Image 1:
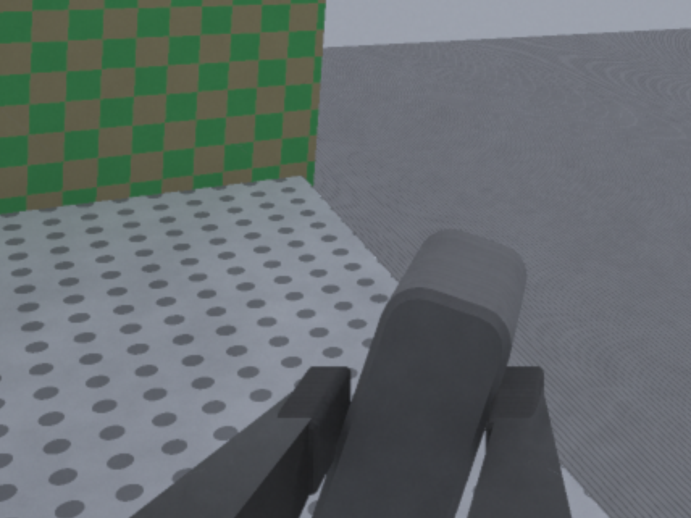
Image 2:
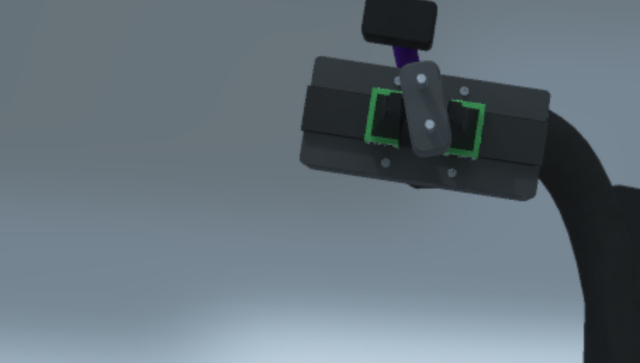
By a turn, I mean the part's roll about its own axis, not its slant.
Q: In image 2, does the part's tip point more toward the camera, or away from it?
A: Toward

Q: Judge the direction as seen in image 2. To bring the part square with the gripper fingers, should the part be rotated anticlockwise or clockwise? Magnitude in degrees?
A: 19 deg clockwise
